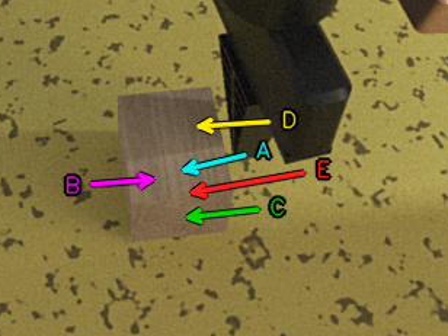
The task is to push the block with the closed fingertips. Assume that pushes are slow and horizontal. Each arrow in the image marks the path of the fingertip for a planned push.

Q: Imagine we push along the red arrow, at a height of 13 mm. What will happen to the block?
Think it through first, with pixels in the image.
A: The push goes from (303, 172) to (192, 192).
In the image, it goes mostly left.
The center of mass is at (171, 163). Projected to the push's height, it's at (171, 173).
The push's line passes below the center of mass.
Pushing left, below the center of mass, turns it clockwise.
Answer: It slides, and turns clockwise by about 15° (seen from above).
